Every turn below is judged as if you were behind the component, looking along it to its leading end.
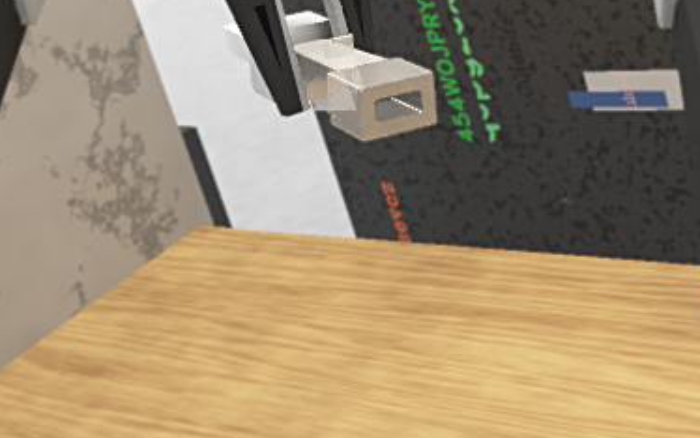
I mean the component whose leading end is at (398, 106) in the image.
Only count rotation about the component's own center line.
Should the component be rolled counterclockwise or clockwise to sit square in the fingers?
Clockwise
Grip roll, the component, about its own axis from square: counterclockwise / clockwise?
Counterclockwise
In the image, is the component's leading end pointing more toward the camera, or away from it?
Toward
